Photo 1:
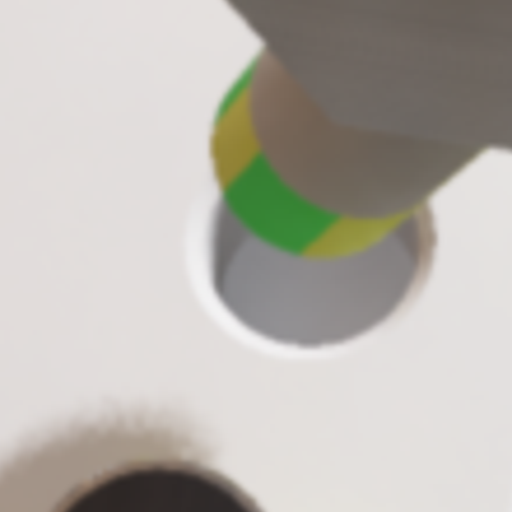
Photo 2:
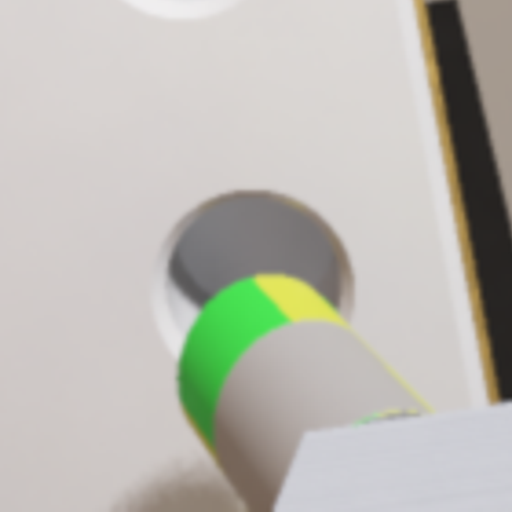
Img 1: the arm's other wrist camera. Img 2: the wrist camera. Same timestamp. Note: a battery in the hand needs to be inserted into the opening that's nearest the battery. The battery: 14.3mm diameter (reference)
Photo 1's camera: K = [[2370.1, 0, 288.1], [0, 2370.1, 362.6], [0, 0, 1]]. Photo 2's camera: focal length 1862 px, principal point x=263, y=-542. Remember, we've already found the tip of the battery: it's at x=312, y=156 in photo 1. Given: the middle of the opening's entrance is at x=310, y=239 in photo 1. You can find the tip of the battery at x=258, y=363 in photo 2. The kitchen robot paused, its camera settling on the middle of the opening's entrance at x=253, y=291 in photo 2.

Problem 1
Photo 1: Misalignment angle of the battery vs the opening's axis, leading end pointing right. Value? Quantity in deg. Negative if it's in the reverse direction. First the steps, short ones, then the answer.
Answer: Leading end at x=312, y=156
10 mm back along its center line: x=359, y=108
If it were straight, that would be at x=302, y=93
The difference has a component of 53.8 px right
At about 16.01 px/mm, that's 53.8 / 16.01 = 3.4 mm
Its back end leans asin(3.4 / 10) = 20° that way, so its leading end points left
Final answer: -20

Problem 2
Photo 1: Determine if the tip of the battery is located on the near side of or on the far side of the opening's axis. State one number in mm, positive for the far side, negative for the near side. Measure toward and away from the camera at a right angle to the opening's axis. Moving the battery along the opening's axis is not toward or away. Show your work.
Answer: Photo 1: leading end at x=312, y=156, opening at x=310, y=239
Photo 2: leading end at x=258, y=363, opening at x=253, y=291
Let g be the gap along the axis, d the offset away from photo 1's camera, and s the offset to the right in photo 1
s ≈ 1.0 mm
In photo 1 it looks 5.4 mm out along the axis: 0.36 g + 0.93 d - 0.01 s = 5.4
In photo 2 it looks 5.4 mm out along the axis: 0.41 g - 0.77 d - 0.49 s = 5.4
Solving: g = 14.6 mm, d = 0.1 mm
Final answer: +0.1
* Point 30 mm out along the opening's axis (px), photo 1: x=281, y=61
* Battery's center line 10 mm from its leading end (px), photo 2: x=302, y=416
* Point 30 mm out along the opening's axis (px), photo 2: x=243, y=474
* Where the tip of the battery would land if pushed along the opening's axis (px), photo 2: x=262, y=284
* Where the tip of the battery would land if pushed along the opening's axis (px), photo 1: x=323, y=235

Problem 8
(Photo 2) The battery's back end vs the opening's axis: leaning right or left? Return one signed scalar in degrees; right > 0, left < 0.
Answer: +21

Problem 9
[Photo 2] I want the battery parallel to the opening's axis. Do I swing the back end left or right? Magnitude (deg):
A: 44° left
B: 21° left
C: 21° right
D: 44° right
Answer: B
